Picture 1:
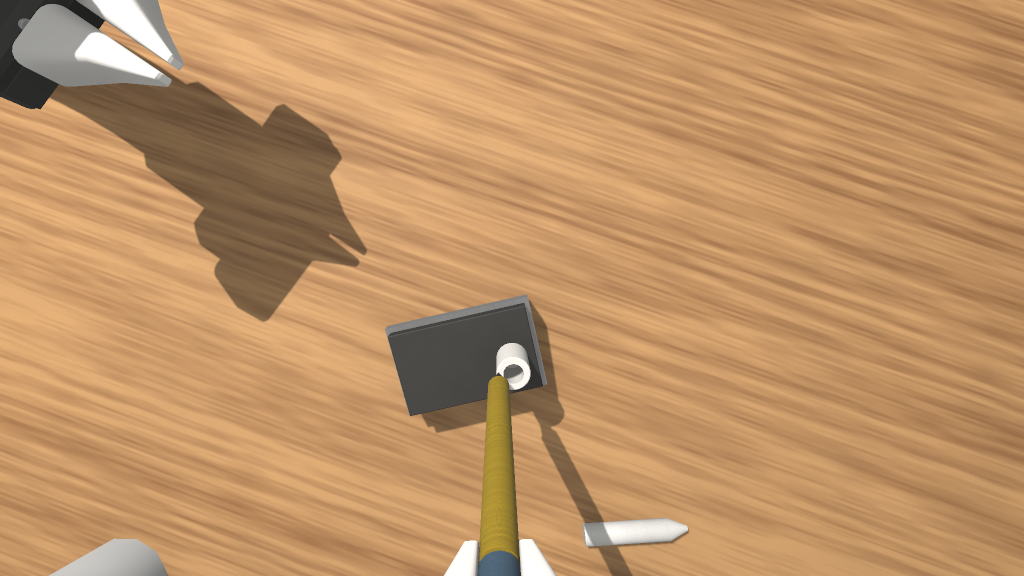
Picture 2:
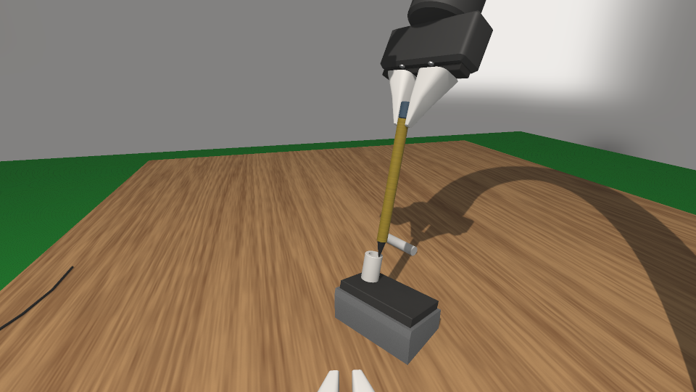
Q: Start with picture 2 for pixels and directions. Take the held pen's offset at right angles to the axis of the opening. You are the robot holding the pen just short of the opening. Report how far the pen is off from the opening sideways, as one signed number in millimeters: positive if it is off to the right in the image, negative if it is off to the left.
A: +5.2 mm
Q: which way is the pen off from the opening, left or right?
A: right
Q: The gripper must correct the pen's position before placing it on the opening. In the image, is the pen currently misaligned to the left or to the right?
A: To the right
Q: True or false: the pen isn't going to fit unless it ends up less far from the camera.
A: False
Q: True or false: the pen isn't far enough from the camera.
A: True
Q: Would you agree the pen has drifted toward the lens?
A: Yes
